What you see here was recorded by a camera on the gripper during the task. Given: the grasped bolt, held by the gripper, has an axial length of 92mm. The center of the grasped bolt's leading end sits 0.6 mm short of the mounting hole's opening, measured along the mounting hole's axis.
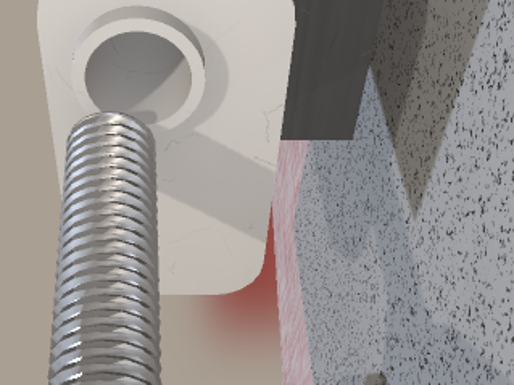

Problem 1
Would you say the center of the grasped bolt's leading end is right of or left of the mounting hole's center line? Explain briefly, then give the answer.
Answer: Tip at [111, 145], mounting hole at [138, 80]
Gap along the axis ≈ 0.6 mm
Pushed straight in, it lands at [111, 142]
Its miss has a component of 23.3 px left
Scale that way ≈ 5.9 px/mm
Offset = 23.3 / 5.9 = 3.9 mm
So: left

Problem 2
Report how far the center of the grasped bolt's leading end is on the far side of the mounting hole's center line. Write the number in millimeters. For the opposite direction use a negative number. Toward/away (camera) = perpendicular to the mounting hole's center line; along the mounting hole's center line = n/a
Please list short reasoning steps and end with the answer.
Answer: Tip at [111, 145], mounting hole at [138, 80]
Gap along the axis ≈ 0.6 mm
Pushed straight in, it lands at [111, 142]
Its miss has a component of 63.9 px away from the camera
Scale that way ≈ 4.95 px/mm
Offset = 63.9 / 4.95 = 12.9 mm
So: 12.9

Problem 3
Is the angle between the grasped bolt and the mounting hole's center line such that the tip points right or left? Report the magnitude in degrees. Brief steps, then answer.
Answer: Tip at [111, 145]
30 mm back along its center line: [107, 277]
If it were straight, that would be at [101, 269]
The difference has a component of 6.1 px right
At about 6.59 px/mm, that's 6.1 / 6.59 = 0.9 mm
Its back end leans asin(0.9 / 30) = 2° that way, so its tip points left
So: left, 2 degrees

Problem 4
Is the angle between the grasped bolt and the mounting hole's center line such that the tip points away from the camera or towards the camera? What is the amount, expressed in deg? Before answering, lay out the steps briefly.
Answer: If it were straight, the grasped bolt would be seen about 38° from end-on
It's seen about 41° from end-on
Its back end leans 41 - 38 = 3° away from the camera, so its tip points towards the camera
So: towards, 3 degrees

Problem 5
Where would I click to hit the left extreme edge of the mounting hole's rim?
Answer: [84, 76]

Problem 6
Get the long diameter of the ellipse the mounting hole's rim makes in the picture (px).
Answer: 107 px

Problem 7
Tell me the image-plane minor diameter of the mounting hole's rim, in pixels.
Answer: 93 px

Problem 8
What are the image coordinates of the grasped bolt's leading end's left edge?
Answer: [69, 142]

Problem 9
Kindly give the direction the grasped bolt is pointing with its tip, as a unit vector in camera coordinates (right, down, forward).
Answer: [-0.03, -0.81, 0.58]

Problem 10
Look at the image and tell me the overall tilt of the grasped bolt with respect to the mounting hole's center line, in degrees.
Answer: 4 degrees
